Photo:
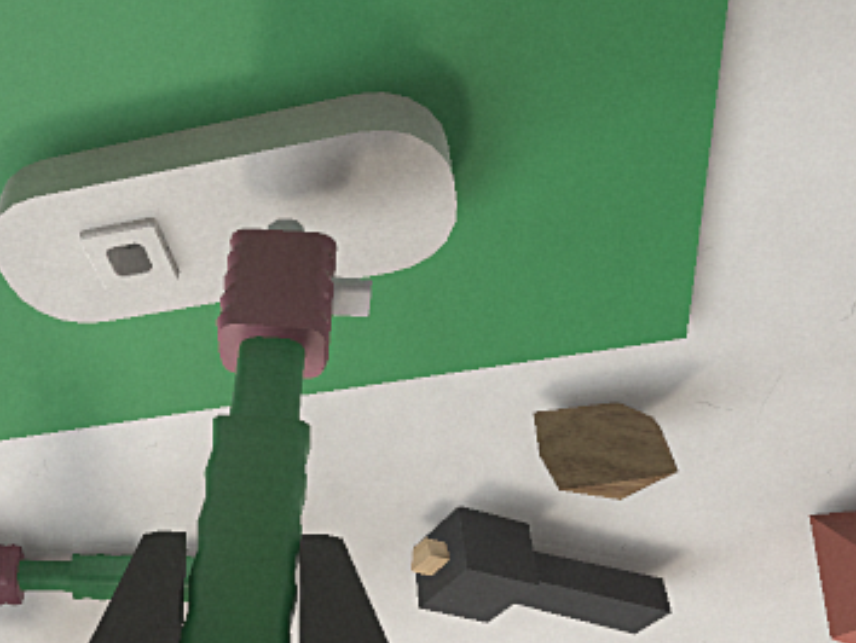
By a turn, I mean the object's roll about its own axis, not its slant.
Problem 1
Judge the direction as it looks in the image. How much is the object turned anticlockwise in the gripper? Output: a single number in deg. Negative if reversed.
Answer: 3
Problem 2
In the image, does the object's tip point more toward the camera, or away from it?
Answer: away
